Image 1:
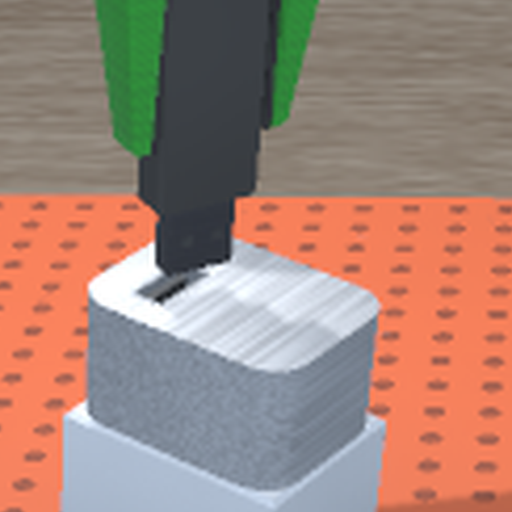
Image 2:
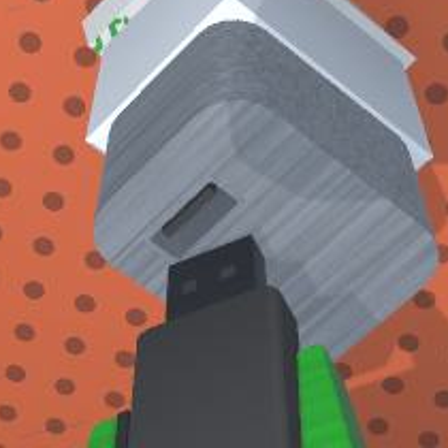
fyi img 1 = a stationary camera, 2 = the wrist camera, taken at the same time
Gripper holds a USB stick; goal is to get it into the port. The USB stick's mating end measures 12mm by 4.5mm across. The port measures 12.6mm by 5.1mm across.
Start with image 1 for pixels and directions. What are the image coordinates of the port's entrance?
[171, 283]

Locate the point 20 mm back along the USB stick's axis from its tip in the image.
[199, 149]

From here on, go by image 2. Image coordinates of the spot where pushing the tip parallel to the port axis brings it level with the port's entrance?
[216, 236]

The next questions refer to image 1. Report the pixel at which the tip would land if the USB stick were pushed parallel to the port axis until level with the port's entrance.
[191, 291]

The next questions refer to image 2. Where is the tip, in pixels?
[216, 261]

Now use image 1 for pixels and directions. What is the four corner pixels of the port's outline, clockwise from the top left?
[135, 293], [181, 264], [206, 274], [160, 303]

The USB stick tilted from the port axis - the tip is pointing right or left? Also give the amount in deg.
0°

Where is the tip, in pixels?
[192, 263]

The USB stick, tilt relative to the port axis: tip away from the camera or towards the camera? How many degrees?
0°

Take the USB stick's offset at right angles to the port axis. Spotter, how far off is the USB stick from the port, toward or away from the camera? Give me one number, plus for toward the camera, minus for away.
+2.2 mm

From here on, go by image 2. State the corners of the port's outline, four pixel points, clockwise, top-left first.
[148, 239], [210, 180], [239, 201], [177, 259]

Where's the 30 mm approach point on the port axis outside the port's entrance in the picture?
[189, 397]

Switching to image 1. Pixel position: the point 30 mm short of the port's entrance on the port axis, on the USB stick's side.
[180, 112]

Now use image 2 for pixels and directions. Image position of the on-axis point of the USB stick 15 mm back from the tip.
[216, 347]

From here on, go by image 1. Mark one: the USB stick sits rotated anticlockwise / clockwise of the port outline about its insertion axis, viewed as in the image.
clockwise

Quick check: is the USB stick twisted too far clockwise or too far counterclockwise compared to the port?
clockwise

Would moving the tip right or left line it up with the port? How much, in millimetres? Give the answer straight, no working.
3.3 mm left

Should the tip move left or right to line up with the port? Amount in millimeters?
3.3 mm left

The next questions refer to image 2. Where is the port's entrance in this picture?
[193, 220]

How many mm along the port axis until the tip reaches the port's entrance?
5.1 mm

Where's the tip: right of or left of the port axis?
Right

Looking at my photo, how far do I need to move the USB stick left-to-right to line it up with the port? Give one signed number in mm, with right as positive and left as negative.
-3.0 mm
